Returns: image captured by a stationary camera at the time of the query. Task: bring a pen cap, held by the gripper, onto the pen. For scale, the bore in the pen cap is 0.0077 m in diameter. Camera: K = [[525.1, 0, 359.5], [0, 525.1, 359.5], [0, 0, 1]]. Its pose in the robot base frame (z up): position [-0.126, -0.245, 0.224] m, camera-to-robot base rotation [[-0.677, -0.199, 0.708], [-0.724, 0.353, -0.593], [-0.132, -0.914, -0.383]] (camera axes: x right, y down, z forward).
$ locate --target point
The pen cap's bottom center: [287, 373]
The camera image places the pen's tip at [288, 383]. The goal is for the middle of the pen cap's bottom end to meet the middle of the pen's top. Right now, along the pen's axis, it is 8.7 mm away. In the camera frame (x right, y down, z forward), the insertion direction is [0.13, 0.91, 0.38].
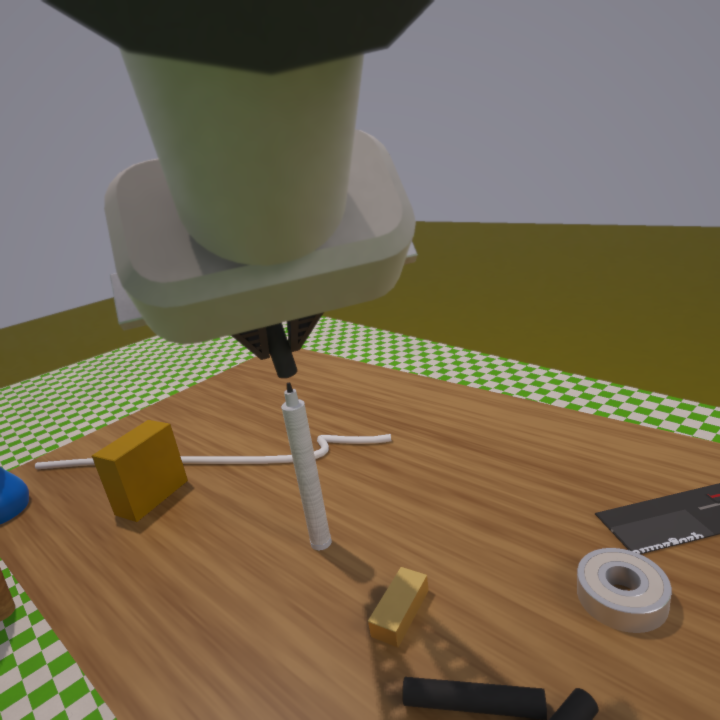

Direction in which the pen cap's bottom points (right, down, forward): [0.22, 0.85, 0.48]
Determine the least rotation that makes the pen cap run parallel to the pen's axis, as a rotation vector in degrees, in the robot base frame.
[8, 1, 0]
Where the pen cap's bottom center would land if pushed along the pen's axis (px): [290, 388]
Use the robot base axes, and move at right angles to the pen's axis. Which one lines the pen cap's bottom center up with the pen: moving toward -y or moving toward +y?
-y
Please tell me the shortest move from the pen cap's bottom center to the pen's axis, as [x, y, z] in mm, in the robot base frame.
[6.7, -3.2, 0.0]
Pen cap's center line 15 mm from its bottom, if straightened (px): [282, 346]
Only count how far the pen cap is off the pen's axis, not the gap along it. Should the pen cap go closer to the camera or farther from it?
Farther
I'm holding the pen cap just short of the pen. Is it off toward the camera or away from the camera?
It's off toward the camera.
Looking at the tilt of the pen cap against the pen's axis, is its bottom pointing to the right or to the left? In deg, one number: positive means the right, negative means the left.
+7
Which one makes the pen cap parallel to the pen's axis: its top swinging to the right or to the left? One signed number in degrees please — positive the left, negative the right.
-7
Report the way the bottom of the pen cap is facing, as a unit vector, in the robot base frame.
[0.02, -0.15, -0.99]
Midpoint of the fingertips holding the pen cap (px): [279, 350]
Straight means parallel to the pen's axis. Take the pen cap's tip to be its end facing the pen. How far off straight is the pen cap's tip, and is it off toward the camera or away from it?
5°, away from the camera
